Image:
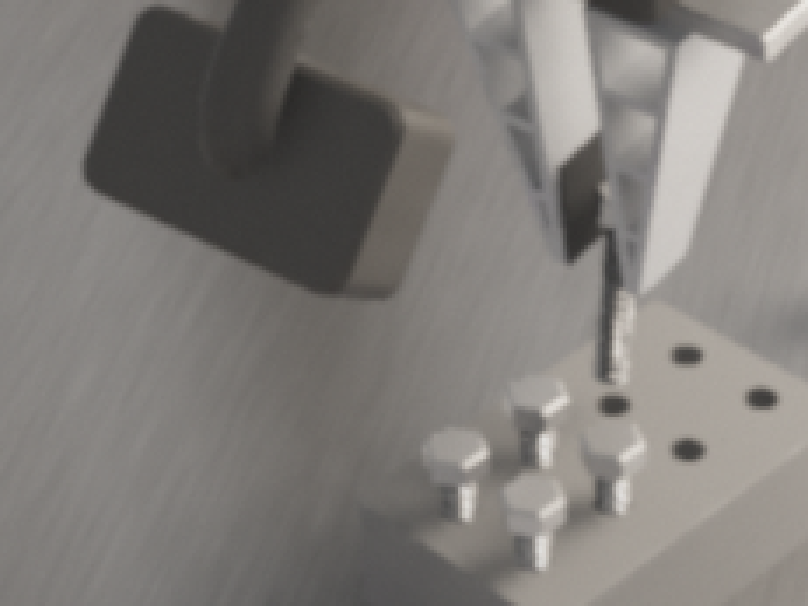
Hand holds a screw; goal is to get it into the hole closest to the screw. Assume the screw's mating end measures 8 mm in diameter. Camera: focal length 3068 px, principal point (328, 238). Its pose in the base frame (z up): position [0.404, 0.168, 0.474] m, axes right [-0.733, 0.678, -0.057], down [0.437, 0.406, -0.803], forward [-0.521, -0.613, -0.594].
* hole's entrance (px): (612, 405)
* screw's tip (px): (609, 377)
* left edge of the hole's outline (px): (594, 405)
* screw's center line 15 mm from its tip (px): (614, 319)
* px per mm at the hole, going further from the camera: 2.8
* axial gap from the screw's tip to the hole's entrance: 7.9 mm
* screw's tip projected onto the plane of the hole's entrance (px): (609, 404)
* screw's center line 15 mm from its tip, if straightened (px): (609, 324)
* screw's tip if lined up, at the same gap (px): (612, 378)
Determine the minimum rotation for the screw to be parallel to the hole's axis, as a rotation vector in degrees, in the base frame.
[-2, 9, 0]
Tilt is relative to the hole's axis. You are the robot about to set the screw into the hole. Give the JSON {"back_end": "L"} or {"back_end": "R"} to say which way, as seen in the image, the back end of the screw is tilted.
{"back_end": "R"}
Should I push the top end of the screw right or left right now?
Left
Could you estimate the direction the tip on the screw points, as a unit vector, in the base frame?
[0.16, 0.04, -0.99]
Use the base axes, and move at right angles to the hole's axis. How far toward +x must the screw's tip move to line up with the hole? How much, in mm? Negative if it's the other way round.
-0.2
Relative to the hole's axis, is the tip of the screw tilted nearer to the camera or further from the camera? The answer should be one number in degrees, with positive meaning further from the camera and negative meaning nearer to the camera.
-8.1
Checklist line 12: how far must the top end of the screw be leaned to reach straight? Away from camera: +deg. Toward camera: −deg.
-8.1°
